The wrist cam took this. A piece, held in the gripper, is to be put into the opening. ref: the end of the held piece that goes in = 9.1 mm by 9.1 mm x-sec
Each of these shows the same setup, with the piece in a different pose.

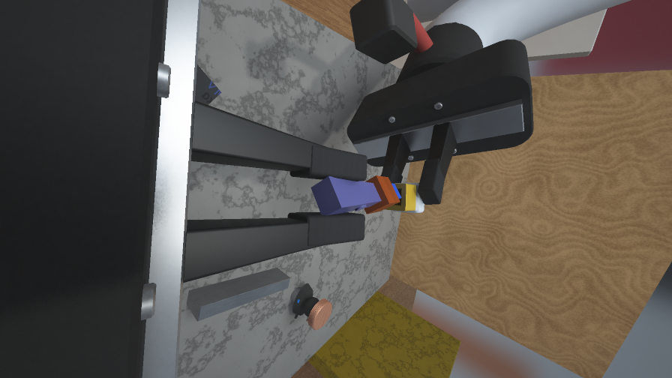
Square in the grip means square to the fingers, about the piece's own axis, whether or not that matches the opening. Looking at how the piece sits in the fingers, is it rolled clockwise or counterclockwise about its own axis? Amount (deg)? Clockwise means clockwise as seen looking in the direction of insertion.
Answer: 27° counterclockwise
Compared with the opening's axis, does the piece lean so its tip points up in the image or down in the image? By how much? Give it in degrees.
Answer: 2° up
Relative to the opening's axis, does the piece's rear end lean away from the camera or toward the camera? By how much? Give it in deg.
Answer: 11° toward
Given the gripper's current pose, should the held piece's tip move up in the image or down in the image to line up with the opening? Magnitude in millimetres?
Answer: 1.5 mm down
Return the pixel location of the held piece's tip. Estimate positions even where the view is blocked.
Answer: (391, 194)
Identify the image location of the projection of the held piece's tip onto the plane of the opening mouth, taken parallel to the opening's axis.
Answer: (393, 194)

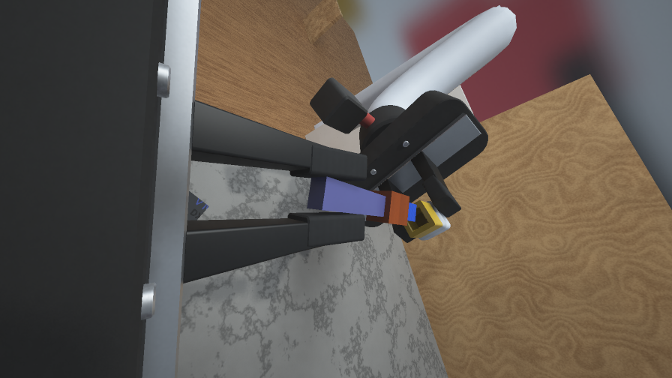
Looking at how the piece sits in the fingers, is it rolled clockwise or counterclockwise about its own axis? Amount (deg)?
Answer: 0°
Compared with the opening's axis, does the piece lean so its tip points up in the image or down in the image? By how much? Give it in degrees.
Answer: 1° down
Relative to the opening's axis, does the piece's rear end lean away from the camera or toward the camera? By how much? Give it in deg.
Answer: 3° away
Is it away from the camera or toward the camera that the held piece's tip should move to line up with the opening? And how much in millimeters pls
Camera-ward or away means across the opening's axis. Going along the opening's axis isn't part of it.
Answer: 2.5 mm toward
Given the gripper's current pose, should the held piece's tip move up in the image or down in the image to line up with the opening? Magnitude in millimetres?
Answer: 2.9 mm down
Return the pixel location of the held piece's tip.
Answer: (408, 212)
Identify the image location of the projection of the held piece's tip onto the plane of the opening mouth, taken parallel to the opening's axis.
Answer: (411, 213)
